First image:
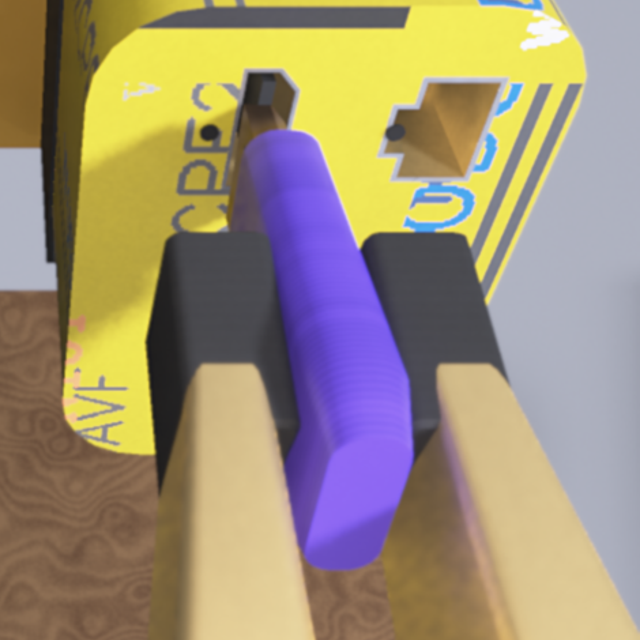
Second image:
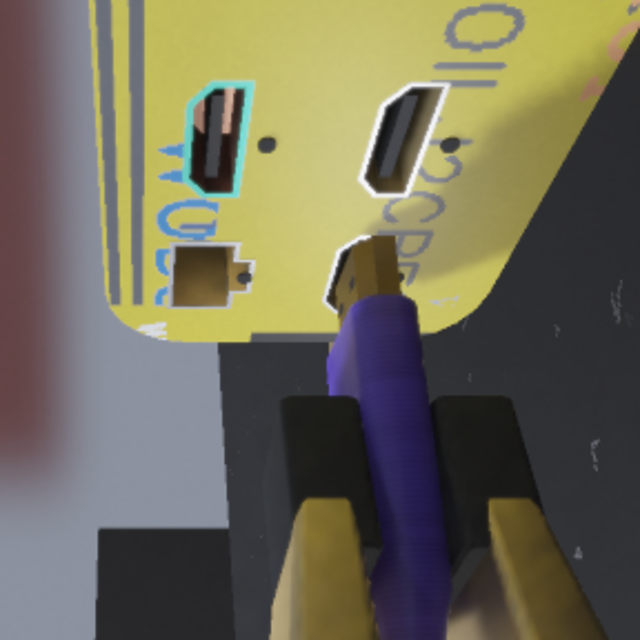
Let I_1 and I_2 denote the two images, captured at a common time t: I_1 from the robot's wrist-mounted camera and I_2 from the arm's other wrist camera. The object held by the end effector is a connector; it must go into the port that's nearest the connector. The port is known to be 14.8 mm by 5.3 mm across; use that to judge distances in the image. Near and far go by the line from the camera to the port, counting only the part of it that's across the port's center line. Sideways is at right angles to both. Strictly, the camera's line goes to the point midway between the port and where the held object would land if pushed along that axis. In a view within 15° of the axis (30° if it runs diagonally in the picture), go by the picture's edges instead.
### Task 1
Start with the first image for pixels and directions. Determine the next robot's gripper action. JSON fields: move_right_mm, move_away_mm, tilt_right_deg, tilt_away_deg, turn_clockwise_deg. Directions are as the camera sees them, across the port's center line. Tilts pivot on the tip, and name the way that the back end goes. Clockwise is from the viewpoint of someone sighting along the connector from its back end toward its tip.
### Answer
{"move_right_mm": 1.3, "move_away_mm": -3.0, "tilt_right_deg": -2, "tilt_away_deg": 7, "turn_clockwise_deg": 0}
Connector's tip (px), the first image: (255, 162)
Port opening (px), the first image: (261, 131)
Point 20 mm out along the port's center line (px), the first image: (295, 265)
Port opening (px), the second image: (353, 276)
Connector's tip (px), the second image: (361, 266)
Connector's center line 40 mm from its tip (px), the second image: (394, 584)
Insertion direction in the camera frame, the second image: [0.00, -0.90, 0.43]
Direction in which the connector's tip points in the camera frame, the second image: [-0.01, -0.95, 0.32]
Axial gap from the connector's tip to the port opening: 1 mm
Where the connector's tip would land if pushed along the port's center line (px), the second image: (360, 260)
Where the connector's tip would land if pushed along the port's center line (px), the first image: (253, 156)
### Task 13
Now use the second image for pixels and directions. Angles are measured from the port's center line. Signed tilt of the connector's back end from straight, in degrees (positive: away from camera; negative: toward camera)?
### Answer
+7°
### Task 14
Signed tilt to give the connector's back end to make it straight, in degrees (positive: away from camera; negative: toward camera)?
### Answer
-7°
